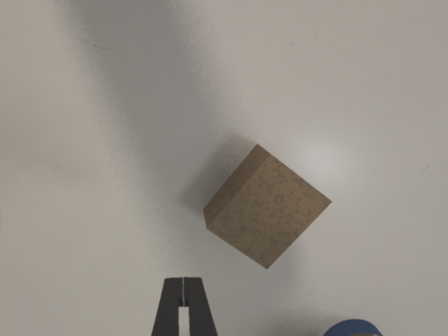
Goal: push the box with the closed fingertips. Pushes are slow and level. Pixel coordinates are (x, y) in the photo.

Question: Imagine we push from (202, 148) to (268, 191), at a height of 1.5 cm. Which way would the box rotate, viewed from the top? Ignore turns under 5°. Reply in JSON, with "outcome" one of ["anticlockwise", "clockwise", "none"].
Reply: {"outcome": "clockwise"}
